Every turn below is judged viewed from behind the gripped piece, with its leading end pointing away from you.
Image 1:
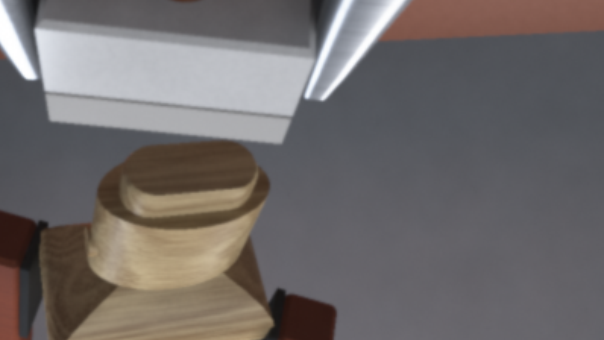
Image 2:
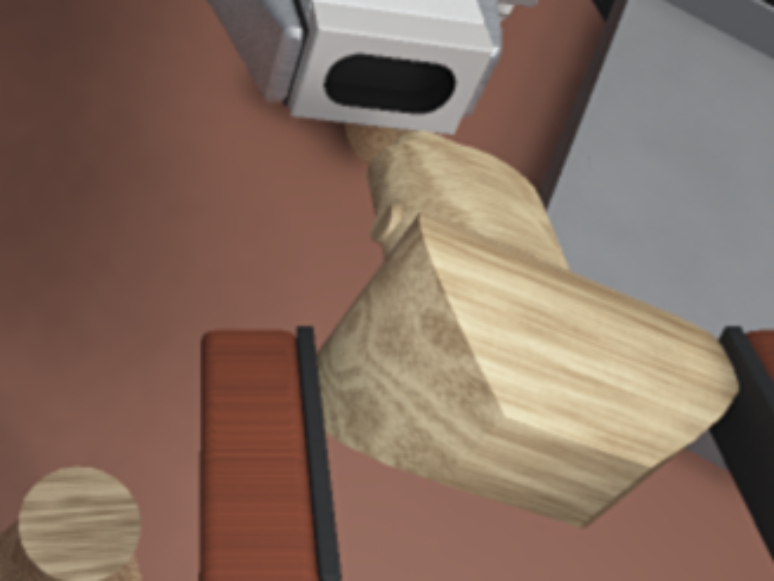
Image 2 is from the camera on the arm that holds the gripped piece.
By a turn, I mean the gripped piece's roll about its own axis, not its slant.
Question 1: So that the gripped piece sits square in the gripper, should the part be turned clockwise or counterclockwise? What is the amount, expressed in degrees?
25° counterclockwise
